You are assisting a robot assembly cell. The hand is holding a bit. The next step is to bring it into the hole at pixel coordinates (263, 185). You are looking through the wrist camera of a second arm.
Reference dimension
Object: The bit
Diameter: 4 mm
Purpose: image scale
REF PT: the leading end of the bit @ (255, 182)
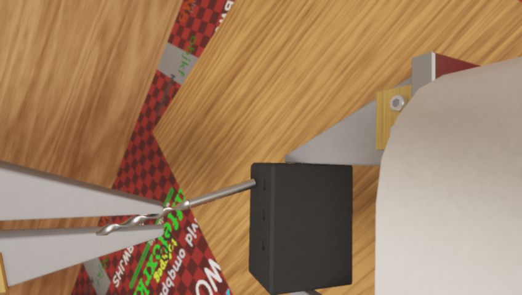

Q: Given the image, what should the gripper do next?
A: Tilt the bit's tail end 17 deg up in the image and 8 deg towards the camera, pivoting on its leading end. Shift the bit 1 mm down in the image and 8 mm towards the camera. Then guide it straight in.
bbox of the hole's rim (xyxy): [262, 180, 265, 190]
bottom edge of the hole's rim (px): (263, 190)
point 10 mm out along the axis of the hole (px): (240, 185)
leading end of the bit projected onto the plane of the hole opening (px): (257, 182)
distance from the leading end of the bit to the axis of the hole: 9 mm
